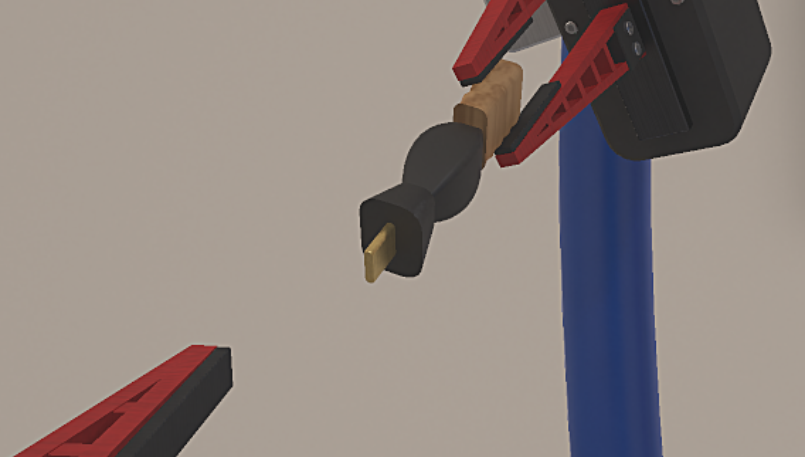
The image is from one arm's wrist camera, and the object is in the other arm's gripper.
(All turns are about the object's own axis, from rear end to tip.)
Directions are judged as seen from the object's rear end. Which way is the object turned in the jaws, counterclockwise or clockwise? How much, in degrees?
Counterclockwise, 30°
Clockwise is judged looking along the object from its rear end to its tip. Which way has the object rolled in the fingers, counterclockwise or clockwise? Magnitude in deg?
Counterclockwise, 30°
